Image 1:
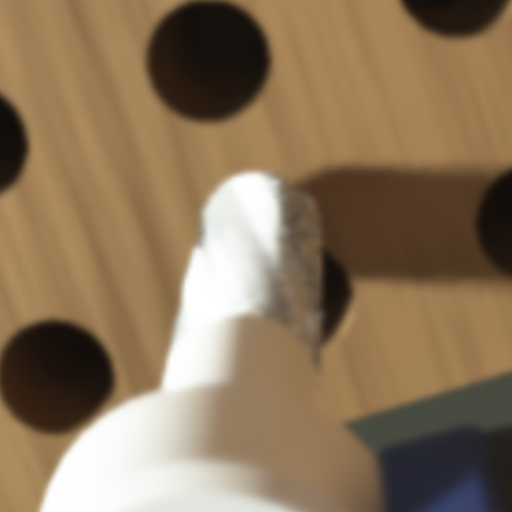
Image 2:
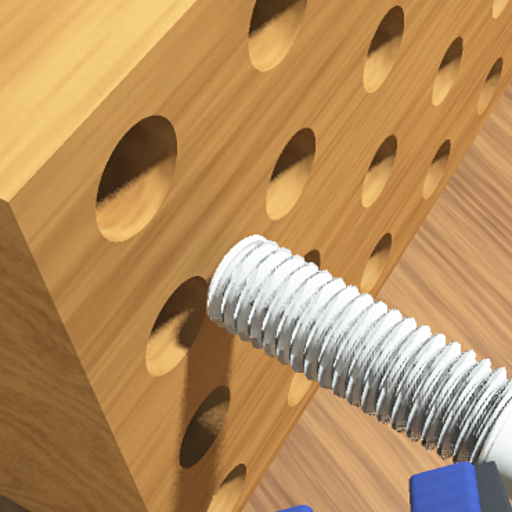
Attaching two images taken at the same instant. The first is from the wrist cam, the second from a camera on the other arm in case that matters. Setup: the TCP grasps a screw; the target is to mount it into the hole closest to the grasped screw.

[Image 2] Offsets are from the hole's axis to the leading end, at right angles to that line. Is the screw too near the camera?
No

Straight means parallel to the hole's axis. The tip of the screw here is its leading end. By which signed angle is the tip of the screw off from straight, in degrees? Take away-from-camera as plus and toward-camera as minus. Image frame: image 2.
+6°

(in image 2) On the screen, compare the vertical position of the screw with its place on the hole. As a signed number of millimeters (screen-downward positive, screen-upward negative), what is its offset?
-11 mm

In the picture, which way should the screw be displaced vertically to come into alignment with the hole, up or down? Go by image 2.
Down

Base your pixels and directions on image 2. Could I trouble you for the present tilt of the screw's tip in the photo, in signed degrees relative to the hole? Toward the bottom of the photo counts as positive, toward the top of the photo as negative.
-5°

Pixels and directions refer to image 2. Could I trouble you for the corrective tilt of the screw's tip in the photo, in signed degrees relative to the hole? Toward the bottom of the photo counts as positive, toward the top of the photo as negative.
+5°

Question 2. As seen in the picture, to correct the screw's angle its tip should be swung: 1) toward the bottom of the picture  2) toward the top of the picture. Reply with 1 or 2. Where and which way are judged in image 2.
1
